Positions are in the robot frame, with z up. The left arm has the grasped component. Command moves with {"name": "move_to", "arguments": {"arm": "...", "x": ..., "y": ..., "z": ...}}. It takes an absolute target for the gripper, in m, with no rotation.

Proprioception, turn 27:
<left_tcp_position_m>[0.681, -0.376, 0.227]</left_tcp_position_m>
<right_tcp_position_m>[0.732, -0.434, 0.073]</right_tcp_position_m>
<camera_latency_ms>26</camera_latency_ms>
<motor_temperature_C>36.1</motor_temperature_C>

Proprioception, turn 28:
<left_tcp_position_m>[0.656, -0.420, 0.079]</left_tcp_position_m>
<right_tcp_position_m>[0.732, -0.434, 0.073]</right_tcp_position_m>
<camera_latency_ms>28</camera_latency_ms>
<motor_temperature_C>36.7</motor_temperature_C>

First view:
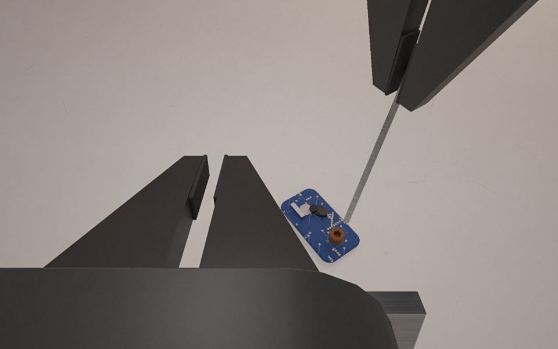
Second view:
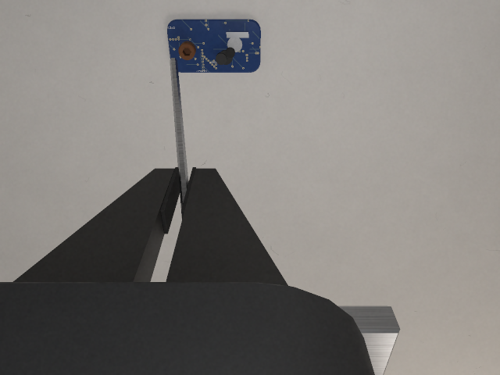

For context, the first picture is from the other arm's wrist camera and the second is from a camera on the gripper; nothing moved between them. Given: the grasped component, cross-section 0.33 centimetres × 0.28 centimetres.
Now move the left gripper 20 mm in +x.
{"name": "move_to", "arguments": {"arm": "left", "x": 0.676, "y": -0.420, "z": 0.079}}
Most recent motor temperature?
36.7 C
